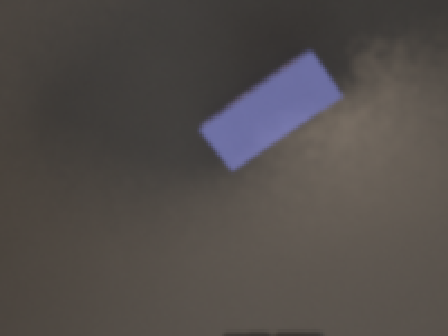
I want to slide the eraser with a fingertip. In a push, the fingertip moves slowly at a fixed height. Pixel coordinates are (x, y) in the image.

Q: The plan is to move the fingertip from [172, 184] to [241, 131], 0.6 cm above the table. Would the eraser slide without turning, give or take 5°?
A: Yes
